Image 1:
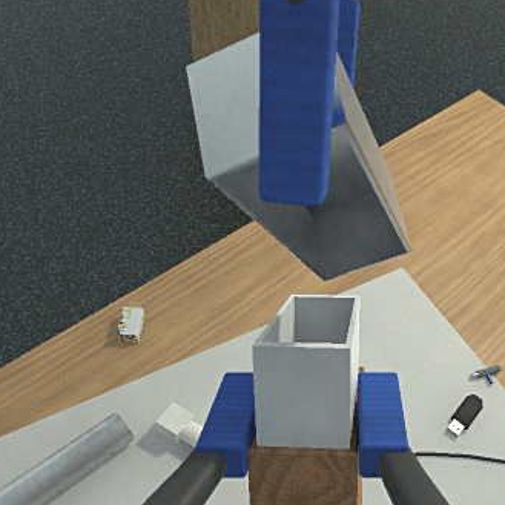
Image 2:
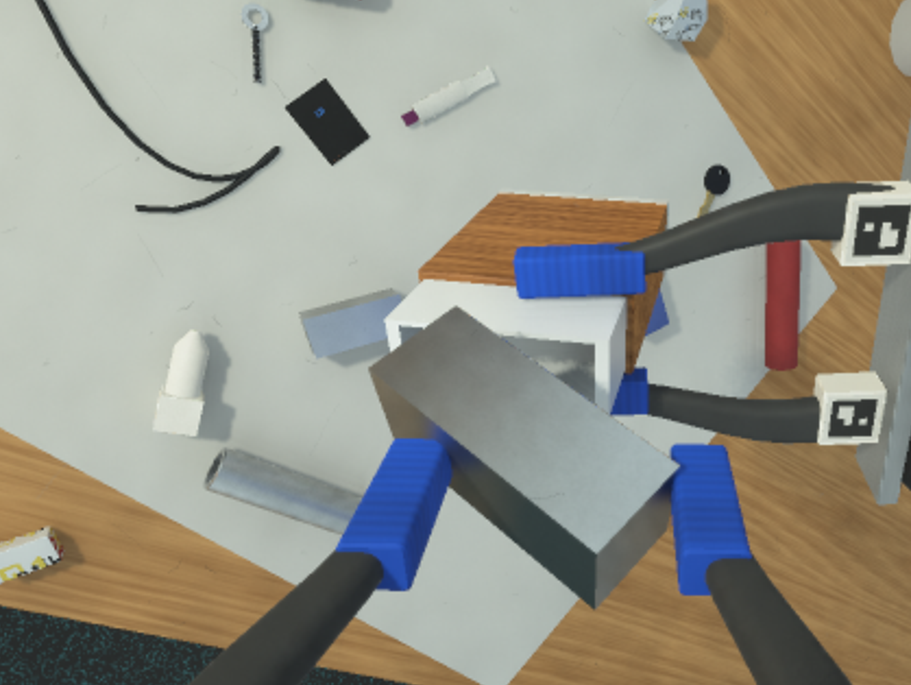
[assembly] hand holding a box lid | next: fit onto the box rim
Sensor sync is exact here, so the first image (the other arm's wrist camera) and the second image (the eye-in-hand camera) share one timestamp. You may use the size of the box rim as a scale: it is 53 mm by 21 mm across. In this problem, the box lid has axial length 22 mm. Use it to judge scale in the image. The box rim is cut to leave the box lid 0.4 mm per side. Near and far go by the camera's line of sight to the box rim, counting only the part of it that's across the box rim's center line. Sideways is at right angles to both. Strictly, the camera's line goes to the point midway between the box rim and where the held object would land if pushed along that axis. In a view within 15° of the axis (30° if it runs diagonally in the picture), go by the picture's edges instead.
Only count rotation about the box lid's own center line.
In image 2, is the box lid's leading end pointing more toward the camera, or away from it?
away
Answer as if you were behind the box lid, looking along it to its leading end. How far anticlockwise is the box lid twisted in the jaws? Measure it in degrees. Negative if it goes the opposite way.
-2
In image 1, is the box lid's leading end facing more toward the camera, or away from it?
toward
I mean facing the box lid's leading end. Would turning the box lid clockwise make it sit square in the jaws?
yes
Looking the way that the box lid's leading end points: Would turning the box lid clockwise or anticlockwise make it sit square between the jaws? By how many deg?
anticlockwise, 2°
